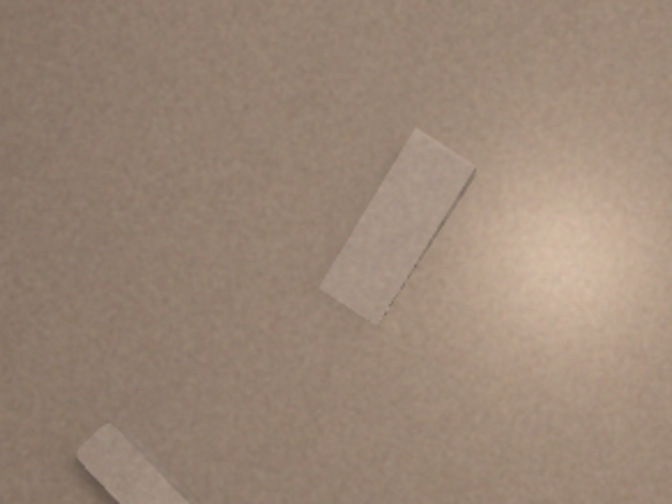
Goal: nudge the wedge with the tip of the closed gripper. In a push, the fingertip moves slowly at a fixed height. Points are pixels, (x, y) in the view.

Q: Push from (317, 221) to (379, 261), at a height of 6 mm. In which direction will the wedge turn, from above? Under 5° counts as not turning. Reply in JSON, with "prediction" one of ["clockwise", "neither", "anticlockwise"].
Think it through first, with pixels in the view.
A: In the view, it goes mostly right.
The center of mass is at (410, 208).
The push's line passes below the center of mass.
Pushing right, below the center of mass, turns it counterclockwise.
Answer: {"prediction": "anticlockwise"}
